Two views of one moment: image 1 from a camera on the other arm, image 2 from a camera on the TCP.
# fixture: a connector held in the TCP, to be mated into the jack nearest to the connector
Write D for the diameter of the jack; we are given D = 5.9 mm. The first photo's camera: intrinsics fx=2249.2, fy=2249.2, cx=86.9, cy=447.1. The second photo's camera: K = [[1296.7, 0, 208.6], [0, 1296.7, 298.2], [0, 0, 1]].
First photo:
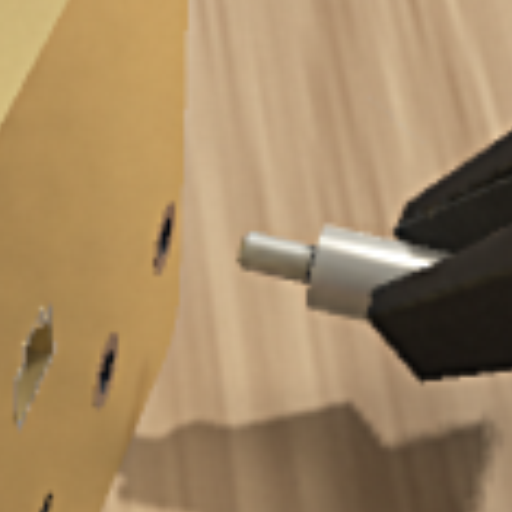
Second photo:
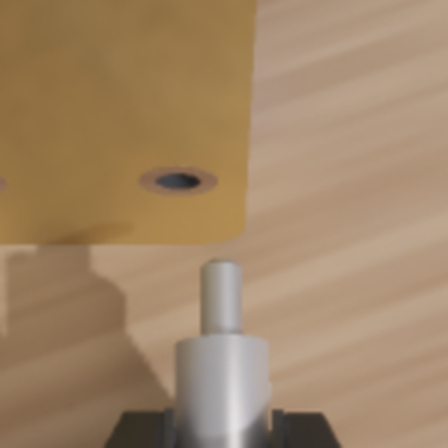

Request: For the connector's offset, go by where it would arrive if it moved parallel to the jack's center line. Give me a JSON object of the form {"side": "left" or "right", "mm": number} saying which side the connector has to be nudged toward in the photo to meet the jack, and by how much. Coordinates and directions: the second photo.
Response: {"side": "left", "mm": 5.5}
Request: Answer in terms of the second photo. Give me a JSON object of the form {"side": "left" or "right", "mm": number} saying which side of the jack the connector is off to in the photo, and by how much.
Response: {"side": "right", "mm": 5.5}
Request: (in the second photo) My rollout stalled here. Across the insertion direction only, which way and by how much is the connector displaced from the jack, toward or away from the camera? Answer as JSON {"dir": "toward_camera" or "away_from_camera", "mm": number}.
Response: {"dir": "away_from_camera", "mm": 4.1}
